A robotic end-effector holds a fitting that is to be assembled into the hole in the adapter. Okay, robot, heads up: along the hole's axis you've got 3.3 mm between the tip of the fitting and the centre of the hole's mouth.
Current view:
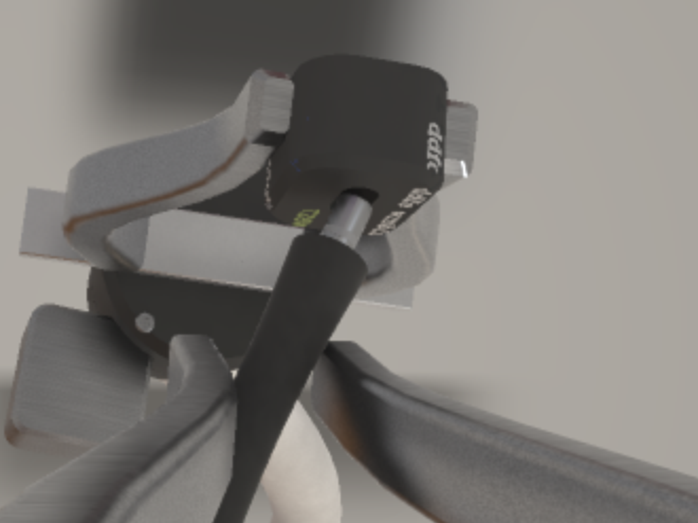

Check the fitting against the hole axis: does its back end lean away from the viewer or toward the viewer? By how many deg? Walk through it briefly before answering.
If it were straight, the fitting would be seen about 69° from end-on
It's seen about 66° from end-on
Its back end leans 69 - 66 = 3° toward the viewer, so its tip points away from the viewer
Answer: 3° toward
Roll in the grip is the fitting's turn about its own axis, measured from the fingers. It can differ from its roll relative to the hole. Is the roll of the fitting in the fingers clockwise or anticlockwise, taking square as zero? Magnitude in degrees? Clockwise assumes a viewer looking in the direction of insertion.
8° anticlockwise
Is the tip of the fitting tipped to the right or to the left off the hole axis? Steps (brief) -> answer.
Tip at (352, 210)
30 mm back along its center line: (260, 400)
If it were straight, that would be at (337, 423)
The difference has a component of 78.8 px to the left
At about 7.64 px/mm, that's 78.8 / 7.64 = 10.3 mm
Its back end leans asin(10.3 / 30) = 20° that way, so its tip points to the right
Answer: right
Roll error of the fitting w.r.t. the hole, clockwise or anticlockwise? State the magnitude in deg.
8° anticlockwise
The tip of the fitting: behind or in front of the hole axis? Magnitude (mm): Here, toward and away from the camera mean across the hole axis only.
4.7 mm in front
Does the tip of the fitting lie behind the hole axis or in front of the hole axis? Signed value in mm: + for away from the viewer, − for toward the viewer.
-4.7
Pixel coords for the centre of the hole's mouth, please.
(353, 201)
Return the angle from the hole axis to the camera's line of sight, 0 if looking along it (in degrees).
68
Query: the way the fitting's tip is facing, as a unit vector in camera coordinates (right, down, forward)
[0.45, -0.86, 0.23]
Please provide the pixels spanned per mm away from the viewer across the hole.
2.6
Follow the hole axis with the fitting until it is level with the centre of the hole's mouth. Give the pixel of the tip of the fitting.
(354, 188)
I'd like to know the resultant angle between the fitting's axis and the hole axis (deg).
21
